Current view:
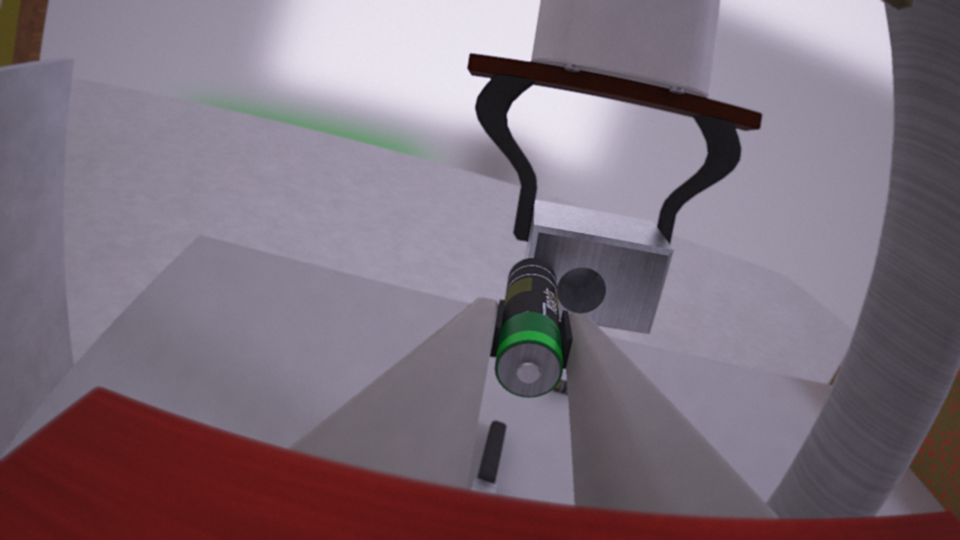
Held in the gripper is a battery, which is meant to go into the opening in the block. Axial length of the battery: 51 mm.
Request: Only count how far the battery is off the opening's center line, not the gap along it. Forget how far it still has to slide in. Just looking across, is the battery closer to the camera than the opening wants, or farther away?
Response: closer
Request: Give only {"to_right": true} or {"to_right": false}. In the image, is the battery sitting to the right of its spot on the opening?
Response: {"to_right": false}
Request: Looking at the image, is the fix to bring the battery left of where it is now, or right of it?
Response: The fix is to bring it right.
